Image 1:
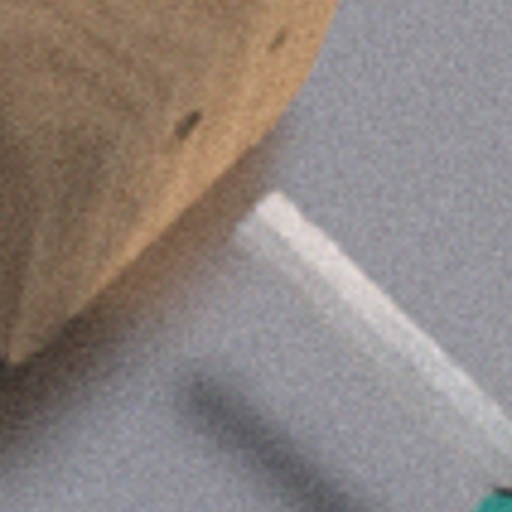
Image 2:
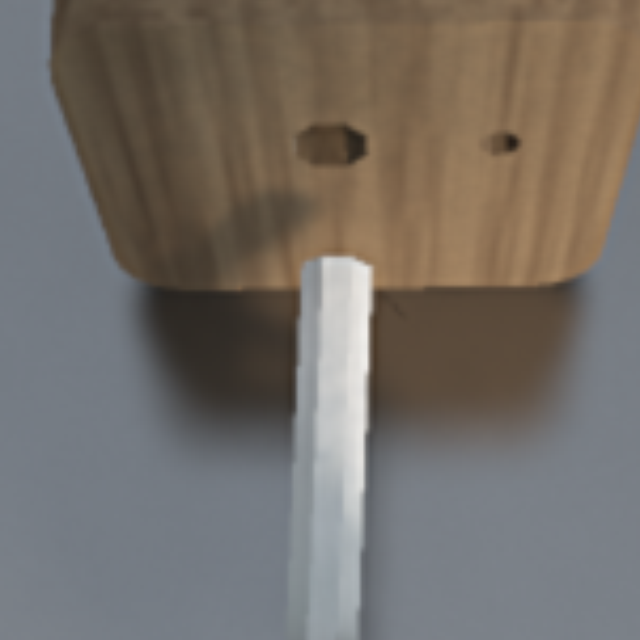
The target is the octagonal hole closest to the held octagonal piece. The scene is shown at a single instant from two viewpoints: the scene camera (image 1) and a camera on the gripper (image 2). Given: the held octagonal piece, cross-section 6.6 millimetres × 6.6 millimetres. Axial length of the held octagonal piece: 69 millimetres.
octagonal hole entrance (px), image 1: (178, 136)
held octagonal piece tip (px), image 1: (253, 214)
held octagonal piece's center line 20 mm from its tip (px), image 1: (386, 344)
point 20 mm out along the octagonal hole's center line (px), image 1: (319, 255)
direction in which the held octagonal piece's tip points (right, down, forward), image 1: [-0.69, -0.70, 0.20]
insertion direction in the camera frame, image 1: [-0.72, -0.65, 0.25]
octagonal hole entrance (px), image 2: (330, 146)
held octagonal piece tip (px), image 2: (336, 270)
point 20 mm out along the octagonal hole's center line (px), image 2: (330, 337)
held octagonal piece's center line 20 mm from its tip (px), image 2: (328, 469)
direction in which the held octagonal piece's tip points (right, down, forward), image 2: [0.03, -0.99, 0.16]
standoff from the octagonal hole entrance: 11.2 mm
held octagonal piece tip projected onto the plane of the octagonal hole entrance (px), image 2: (336, 167)
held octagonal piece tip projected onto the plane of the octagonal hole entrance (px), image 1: (177, 148)
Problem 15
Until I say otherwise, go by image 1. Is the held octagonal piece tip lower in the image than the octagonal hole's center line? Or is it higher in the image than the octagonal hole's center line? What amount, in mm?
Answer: 1.2 mm lower
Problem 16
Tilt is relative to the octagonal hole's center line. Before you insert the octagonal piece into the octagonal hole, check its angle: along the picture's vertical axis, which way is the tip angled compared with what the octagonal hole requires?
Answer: Up
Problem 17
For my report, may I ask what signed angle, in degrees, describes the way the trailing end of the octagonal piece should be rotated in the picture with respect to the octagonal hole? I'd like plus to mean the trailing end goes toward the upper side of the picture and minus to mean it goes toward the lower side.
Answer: +4°
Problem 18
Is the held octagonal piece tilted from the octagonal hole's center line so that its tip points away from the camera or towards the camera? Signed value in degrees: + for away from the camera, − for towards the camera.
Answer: -3
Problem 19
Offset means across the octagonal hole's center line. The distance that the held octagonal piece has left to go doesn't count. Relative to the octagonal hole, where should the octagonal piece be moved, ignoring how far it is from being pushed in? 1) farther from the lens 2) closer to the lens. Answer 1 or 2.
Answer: 2
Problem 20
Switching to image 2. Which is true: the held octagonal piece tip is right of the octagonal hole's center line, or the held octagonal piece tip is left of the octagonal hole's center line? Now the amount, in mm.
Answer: 0.6 mm right
